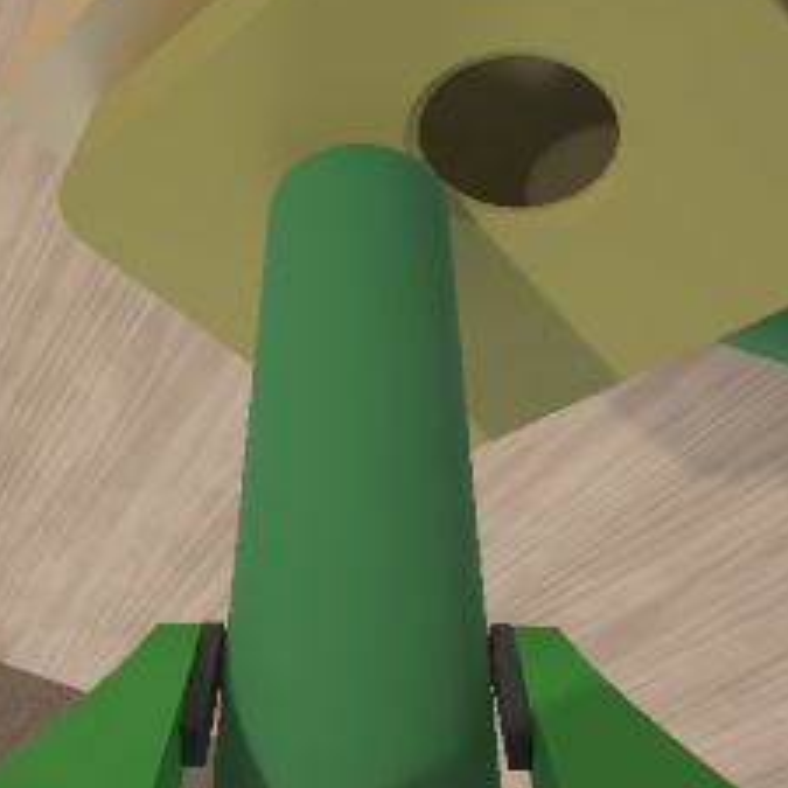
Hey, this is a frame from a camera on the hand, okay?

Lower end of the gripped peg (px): (358, 220)
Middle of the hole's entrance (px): (517, 146)
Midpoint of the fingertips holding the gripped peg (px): (356, 640)
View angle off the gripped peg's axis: 36°
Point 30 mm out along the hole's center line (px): (508, 292)
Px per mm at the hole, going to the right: 6.8
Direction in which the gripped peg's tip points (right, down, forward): [0.02, -0.66, 0.75]
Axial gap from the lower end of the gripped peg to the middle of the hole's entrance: 2.6 mm
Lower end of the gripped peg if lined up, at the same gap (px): (516, 157)
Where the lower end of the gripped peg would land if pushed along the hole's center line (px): (360, 209)
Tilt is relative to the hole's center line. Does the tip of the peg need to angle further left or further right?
Further right
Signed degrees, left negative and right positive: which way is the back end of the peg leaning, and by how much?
+7°
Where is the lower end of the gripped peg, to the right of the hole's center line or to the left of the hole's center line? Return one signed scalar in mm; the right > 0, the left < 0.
-22.4
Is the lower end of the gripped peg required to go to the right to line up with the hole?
Yes
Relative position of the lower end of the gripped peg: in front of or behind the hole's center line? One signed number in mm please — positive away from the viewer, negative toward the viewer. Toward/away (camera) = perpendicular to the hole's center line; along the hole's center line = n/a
16.2
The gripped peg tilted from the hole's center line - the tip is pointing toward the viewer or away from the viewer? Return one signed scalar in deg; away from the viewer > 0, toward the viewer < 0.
7
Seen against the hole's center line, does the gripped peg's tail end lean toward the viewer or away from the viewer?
Toward
